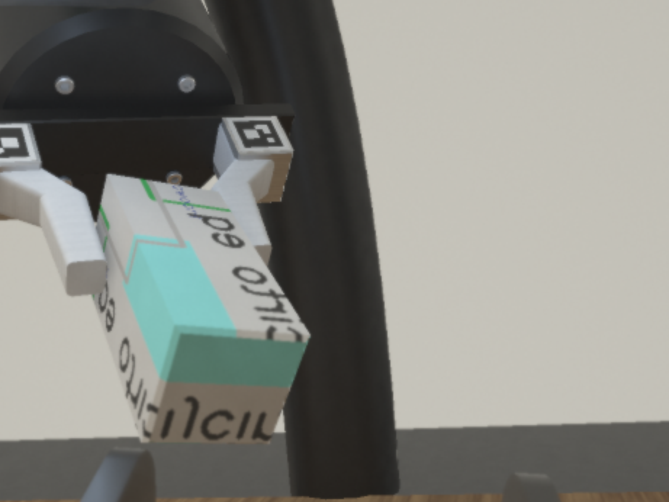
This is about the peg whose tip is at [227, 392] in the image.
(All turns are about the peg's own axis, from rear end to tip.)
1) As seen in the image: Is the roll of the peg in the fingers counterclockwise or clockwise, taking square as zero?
clockwise
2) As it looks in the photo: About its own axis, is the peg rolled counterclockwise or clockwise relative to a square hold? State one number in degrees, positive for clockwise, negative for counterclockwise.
+12
